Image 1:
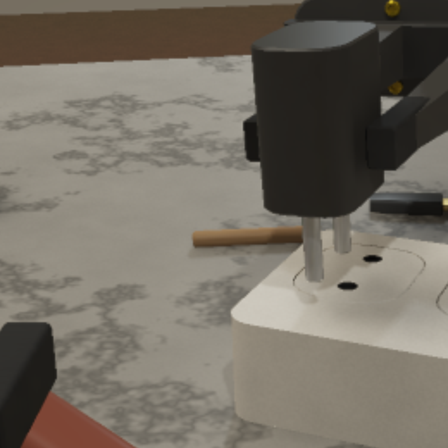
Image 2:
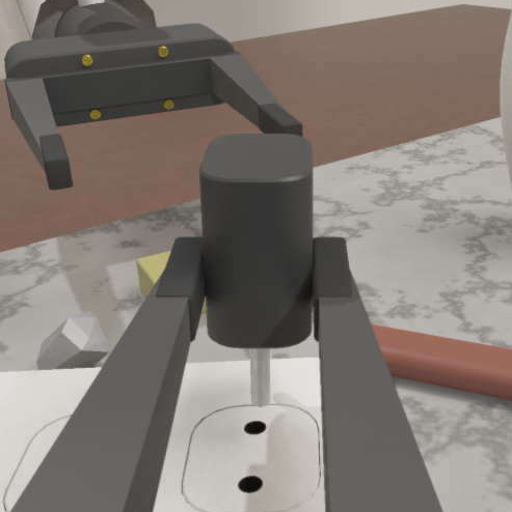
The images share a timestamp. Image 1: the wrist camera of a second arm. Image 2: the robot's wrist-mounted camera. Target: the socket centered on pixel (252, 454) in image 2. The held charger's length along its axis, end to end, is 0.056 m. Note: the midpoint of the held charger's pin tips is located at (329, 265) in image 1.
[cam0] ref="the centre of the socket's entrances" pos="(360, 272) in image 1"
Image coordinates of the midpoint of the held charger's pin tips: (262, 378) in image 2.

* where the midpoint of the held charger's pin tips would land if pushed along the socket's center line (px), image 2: (265, 407)
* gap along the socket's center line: 8.3 mm
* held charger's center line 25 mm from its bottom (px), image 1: (323, 167)
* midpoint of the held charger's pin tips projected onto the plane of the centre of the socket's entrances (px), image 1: (329, 296)
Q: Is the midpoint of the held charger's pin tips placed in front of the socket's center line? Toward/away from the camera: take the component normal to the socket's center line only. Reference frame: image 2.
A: no
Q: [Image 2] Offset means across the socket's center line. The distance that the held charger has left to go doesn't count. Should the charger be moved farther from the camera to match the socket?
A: No
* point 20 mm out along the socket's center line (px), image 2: (245, 378)
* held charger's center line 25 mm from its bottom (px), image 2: (260, 285)
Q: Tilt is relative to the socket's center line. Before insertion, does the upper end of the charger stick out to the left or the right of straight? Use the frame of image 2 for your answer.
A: right
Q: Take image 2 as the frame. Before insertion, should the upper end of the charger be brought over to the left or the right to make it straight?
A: left
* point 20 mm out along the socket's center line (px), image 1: (361, 199)
